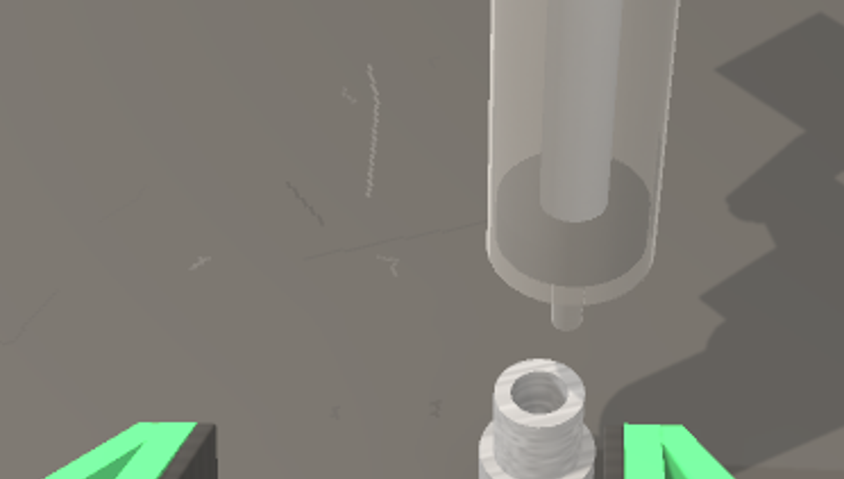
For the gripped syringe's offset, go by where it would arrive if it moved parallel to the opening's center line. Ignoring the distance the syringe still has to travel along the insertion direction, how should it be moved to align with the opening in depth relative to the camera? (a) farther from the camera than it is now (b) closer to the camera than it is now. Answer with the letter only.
b
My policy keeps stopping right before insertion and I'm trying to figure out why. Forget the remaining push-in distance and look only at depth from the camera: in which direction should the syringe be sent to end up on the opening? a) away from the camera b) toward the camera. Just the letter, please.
b
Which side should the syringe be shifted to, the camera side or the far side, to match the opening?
The camera side, 1.5 mm.
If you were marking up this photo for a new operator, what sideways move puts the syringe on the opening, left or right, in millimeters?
Left, 3.3 mm
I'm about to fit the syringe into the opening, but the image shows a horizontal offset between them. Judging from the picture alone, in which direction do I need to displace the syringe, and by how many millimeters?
Left, 3.3 mm.
